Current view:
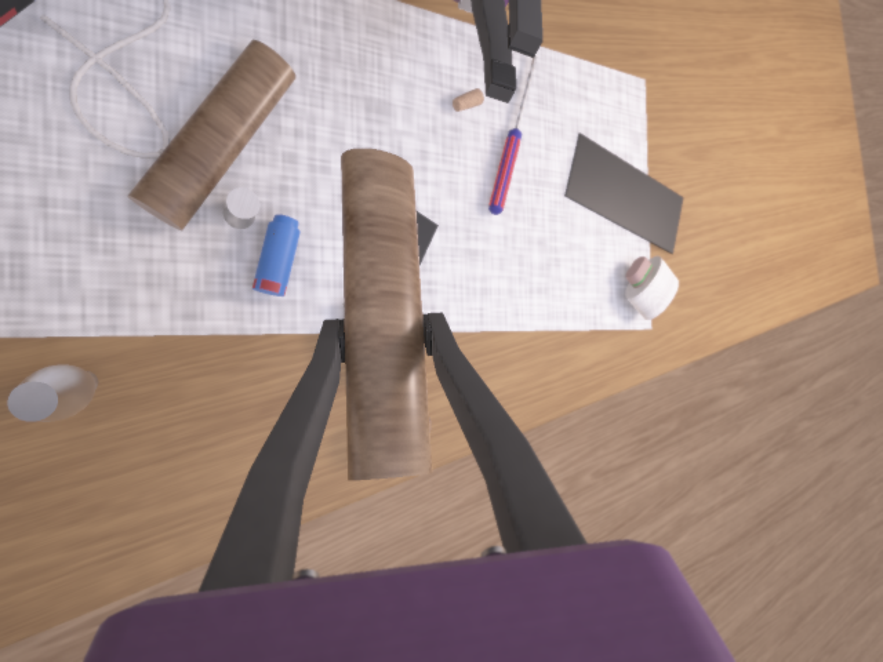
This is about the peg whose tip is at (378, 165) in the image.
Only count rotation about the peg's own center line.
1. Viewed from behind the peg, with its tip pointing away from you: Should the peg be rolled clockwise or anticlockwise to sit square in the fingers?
Anticlockwise
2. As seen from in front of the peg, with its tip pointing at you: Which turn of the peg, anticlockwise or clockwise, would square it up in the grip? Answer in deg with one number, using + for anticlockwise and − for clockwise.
-30
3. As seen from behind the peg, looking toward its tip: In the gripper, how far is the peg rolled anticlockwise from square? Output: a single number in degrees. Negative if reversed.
-30
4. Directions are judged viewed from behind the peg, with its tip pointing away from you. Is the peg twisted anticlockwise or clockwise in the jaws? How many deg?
30° clockwise
